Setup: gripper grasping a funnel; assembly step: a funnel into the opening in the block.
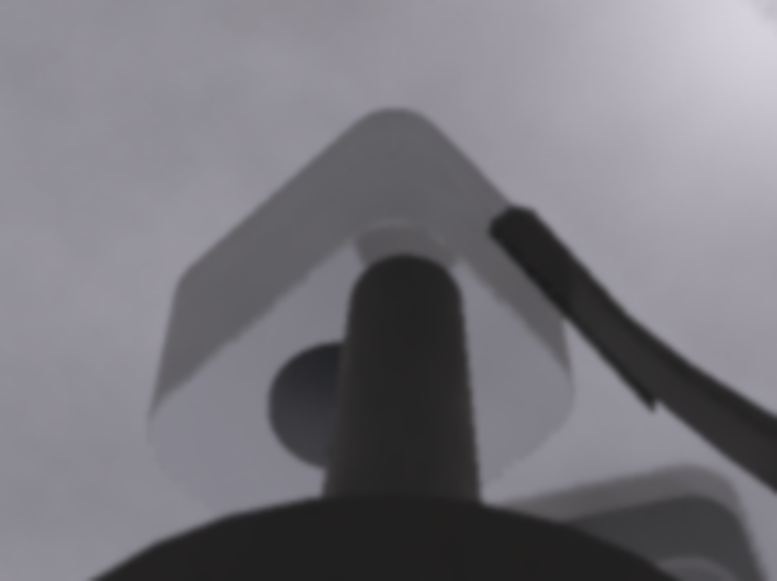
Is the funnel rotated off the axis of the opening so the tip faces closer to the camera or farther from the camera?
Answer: Closer
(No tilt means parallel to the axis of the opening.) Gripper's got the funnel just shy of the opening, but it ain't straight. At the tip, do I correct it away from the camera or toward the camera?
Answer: Away
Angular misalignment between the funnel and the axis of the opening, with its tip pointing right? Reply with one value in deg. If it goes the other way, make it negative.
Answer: 1
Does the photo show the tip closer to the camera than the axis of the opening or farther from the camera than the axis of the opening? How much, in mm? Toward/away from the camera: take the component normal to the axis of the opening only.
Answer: Closer, 15.3 mm
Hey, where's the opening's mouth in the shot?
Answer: (339, 407)
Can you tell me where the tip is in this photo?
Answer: (406, 305)
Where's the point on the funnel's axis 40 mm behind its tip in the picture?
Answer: (400, 524)
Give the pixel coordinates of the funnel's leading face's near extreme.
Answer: (406, 254)
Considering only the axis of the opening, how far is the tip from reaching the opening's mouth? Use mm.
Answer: 7.4 mm
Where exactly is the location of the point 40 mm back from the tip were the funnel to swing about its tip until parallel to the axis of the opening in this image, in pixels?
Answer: (411, 509)
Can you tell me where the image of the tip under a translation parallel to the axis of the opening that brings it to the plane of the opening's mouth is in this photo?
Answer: (405, 275)
